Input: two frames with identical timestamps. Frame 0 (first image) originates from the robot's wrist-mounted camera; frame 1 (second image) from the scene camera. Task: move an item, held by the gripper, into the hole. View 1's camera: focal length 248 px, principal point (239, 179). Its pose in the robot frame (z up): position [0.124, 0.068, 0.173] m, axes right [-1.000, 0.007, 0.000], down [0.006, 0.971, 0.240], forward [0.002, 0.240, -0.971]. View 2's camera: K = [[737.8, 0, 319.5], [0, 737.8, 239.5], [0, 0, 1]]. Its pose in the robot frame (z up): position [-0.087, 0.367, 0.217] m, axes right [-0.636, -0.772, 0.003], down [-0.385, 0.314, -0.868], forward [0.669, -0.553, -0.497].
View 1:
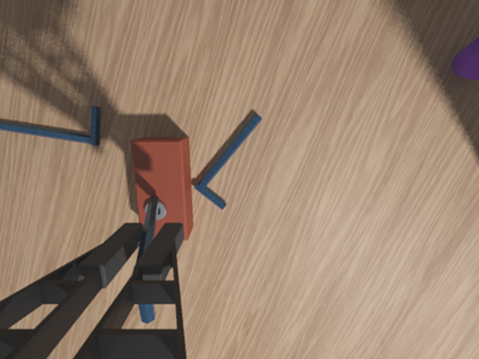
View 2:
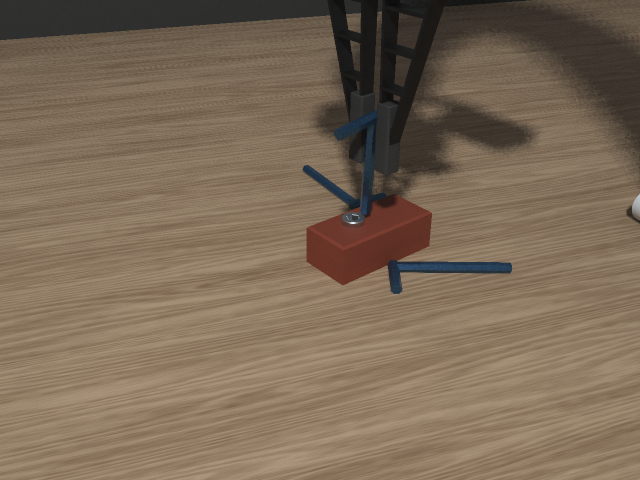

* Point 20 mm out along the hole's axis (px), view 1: (143, 224)
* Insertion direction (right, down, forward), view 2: [0.00, 0.87, 0.50]
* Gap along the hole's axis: 0.9 mm
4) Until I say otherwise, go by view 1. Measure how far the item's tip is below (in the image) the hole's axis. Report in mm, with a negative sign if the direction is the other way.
-8.2
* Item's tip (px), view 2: (365, 211)
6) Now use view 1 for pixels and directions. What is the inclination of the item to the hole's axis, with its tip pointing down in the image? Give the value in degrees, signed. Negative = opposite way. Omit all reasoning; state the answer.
-10
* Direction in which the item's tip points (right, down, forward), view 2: [-0.02, 0.69, 0.72]
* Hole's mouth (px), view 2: (353, 217)
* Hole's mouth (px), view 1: (155, 210)
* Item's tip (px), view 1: (154, 198)
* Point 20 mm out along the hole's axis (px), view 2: (354, 184)
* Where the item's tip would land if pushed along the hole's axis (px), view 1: (154, 198)
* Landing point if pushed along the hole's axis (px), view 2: (364, 213)
